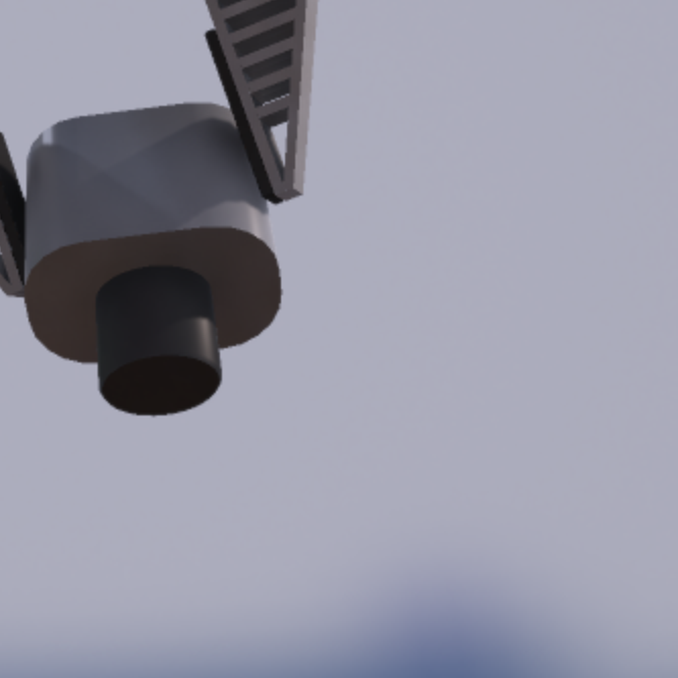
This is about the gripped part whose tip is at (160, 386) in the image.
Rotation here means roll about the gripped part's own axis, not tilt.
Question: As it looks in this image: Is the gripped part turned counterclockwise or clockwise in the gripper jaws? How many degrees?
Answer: clockwise, 17 degrees
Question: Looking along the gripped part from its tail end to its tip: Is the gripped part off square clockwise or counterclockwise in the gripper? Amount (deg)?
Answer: counterclockwise, 17 degrees
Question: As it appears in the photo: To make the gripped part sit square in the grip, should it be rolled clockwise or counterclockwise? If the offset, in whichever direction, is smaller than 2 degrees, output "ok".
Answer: counterclockwise
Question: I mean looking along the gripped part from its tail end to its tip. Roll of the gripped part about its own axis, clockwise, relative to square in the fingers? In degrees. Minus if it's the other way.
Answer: -17
